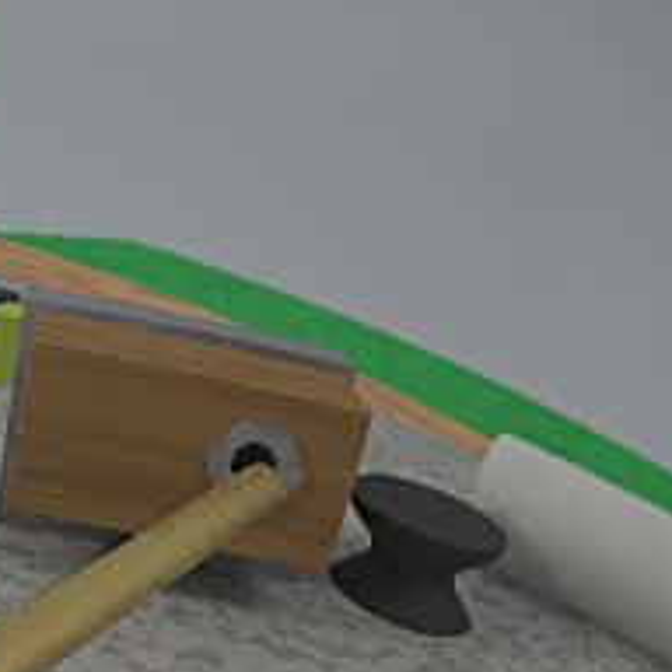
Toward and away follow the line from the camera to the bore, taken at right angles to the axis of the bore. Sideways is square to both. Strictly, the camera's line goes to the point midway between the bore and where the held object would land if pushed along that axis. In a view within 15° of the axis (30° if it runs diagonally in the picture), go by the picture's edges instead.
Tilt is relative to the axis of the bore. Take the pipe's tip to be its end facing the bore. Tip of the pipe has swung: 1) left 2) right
2
